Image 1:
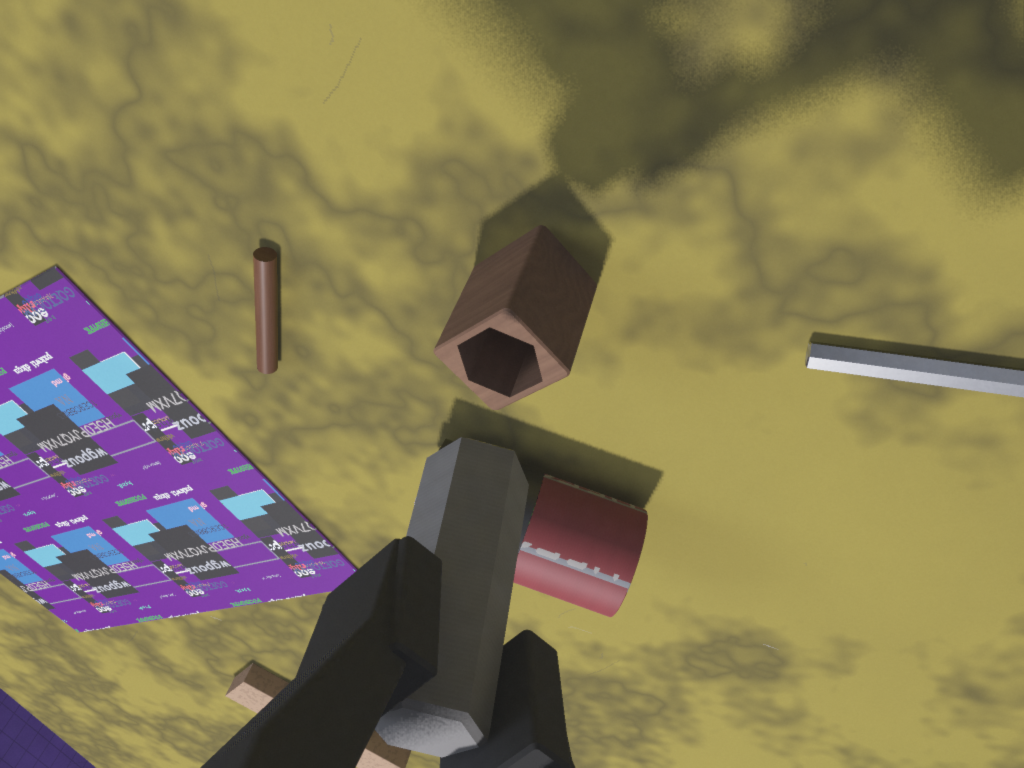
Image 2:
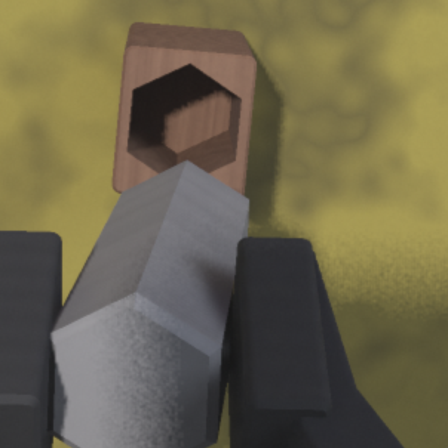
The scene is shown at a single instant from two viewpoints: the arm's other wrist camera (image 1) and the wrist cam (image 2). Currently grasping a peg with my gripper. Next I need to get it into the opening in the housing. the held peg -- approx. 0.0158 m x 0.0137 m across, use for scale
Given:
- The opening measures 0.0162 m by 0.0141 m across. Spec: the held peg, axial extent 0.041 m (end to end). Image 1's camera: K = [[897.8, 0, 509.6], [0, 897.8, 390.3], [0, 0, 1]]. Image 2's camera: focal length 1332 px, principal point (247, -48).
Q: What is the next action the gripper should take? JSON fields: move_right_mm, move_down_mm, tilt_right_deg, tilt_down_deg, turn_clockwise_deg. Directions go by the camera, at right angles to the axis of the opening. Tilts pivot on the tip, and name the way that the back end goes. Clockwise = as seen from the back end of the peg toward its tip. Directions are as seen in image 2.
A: {"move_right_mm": 0.3, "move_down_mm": -5.9, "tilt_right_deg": 7, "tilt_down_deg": -2, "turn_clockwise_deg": 3}
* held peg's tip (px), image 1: (478, 466)
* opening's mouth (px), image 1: (500, 363)
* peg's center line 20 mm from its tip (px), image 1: (454, 582)
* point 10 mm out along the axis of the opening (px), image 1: (484, 402)
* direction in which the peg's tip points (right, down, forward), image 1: [0.14, -0.72, 0.68]
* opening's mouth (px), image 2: (184, 125)
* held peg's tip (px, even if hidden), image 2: (185, 229)
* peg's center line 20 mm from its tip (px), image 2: (162, 296)
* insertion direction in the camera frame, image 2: [-0.06, -0.07, 1.00]
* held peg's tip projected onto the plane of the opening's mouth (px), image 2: (181, 170)
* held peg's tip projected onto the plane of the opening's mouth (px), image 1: (523, 349)

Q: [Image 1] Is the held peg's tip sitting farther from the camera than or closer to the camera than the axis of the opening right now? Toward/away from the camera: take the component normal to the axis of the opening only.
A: closer
